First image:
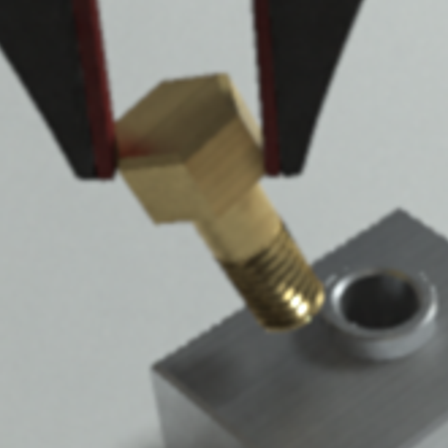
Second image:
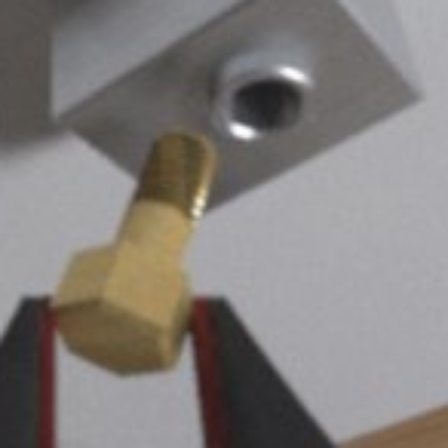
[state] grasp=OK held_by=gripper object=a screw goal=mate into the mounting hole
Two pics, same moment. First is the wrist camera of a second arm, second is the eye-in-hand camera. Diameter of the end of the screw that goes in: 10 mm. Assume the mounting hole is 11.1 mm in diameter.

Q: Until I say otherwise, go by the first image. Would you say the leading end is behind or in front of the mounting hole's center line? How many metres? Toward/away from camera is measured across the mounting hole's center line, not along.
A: in front, 0.0045 m
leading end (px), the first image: (290, 305)
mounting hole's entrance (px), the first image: (378, 298)
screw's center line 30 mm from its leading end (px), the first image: (185, 139)
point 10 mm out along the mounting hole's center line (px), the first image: (376, 244)
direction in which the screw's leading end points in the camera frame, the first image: [0.33, 0.64, 0.69]
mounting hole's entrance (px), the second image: (264, 108)
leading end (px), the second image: (185, 152)
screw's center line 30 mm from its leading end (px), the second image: (120, 320)
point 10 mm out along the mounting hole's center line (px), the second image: (274, 161)
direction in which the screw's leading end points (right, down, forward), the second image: [0.38, -0.73, 0.57]
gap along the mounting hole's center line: 0.0040 m
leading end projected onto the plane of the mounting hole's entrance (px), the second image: (183, 131)
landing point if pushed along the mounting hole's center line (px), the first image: (292, 327)

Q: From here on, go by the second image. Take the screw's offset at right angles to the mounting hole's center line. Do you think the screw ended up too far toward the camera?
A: No

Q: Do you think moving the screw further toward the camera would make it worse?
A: No
